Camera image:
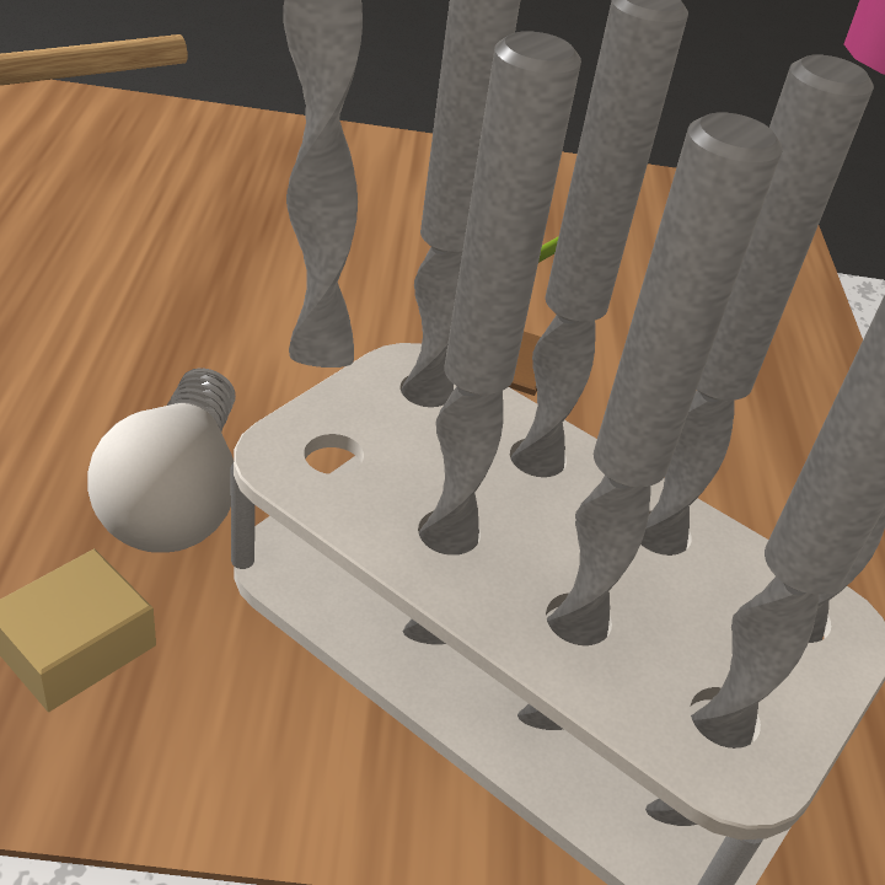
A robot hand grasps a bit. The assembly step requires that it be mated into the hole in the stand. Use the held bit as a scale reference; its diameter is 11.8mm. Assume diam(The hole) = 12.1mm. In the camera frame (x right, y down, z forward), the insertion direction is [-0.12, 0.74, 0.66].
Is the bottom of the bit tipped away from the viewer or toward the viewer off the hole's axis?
toward
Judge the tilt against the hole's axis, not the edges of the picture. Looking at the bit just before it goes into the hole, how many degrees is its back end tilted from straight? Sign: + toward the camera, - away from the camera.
-4°
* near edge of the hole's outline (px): [332, 474]
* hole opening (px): [333, 453]
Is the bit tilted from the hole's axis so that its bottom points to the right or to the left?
right
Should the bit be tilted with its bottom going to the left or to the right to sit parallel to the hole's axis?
left
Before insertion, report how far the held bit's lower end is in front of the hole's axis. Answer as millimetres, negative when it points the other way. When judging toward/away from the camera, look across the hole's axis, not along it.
4.5
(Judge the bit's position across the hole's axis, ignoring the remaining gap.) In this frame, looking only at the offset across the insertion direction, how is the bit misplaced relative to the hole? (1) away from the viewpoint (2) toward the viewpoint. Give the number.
2
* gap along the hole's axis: 27.5 mm
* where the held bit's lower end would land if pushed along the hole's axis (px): [314, 468]
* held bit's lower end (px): [321, 359]
